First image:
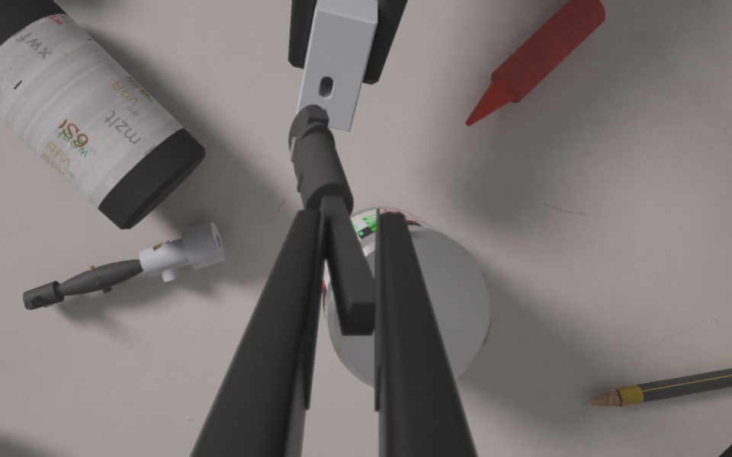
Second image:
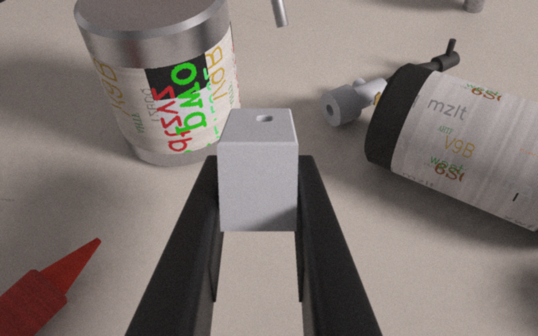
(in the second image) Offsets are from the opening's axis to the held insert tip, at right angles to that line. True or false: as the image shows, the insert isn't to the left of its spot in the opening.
True

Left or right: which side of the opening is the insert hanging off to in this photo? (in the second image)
right

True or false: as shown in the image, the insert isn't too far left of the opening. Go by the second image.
True

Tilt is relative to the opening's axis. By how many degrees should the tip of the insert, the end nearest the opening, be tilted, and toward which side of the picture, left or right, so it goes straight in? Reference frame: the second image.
14° to the left
